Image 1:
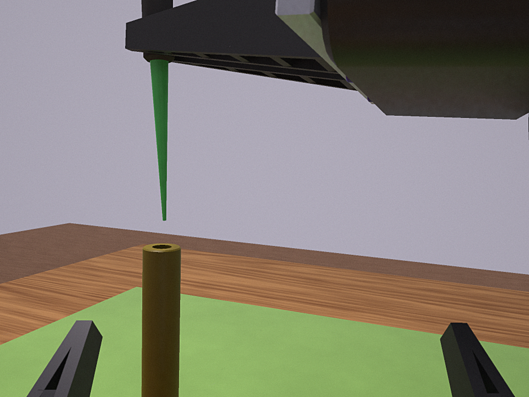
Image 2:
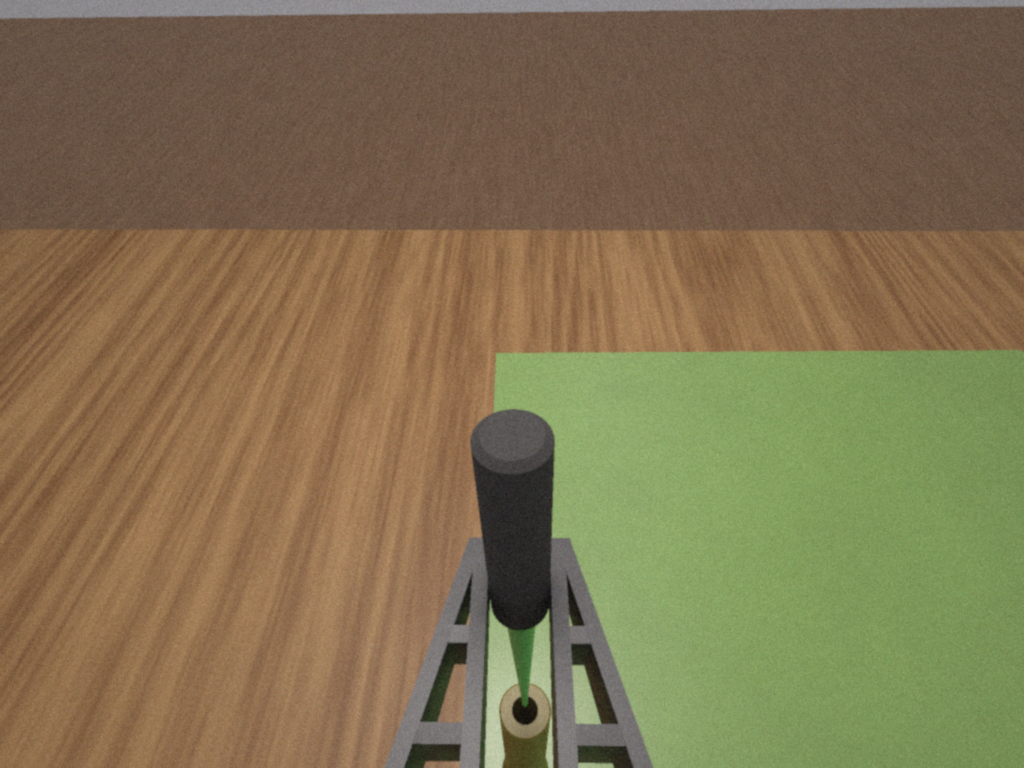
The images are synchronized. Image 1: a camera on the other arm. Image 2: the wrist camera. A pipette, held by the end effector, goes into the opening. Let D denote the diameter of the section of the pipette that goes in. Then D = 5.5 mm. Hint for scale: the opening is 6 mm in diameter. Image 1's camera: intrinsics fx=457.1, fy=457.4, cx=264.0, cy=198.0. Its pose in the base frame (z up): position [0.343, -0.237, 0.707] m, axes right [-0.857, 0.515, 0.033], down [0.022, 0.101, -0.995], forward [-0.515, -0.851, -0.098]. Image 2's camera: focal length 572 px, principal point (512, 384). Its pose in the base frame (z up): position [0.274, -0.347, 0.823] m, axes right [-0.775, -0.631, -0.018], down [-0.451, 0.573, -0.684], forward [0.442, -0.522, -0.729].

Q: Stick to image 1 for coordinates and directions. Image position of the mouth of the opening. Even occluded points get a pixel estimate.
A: (162, 246)
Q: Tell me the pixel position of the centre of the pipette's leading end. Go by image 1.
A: (164, 220)
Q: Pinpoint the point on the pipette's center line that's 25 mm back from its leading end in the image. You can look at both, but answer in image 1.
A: (161, 139)
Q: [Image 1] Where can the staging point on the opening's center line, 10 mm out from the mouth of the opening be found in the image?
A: (162, 215)
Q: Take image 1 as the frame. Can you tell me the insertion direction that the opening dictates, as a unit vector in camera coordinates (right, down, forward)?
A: [-0.03, 0.99, 0.10]
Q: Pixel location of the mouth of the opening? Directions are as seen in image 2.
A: (525, 710)
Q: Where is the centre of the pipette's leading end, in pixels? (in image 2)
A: (524, 703)
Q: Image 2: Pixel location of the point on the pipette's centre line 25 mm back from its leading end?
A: (522, 660)
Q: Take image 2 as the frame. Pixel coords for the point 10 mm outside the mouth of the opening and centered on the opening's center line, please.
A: (524, 697)
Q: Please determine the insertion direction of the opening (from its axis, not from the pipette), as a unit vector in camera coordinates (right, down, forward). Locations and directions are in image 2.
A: [0.02, 0.68, 0.73]
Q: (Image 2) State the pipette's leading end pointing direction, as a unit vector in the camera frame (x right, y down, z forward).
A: [0.03, 0.71, 0.70]
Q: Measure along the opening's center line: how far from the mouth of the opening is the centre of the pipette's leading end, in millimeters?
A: 8.4 mm
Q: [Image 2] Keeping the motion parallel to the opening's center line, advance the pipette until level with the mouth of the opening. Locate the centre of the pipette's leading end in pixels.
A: (525, 714)
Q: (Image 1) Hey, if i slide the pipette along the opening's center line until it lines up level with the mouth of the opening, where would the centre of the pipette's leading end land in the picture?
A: (164, 247)
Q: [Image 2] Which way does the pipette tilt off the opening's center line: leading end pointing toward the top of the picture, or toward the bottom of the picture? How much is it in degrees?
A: down, 2 degrees
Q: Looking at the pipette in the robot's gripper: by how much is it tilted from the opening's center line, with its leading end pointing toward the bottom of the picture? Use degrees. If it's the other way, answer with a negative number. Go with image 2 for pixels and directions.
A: +2
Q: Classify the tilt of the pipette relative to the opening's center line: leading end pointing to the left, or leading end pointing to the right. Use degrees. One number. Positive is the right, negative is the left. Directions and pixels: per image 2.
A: +1
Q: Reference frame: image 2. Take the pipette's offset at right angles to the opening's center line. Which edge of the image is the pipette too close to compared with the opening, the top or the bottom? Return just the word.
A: bottom
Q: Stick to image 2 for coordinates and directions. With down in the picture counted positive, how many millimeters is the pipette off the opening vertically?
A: 0.8 mm
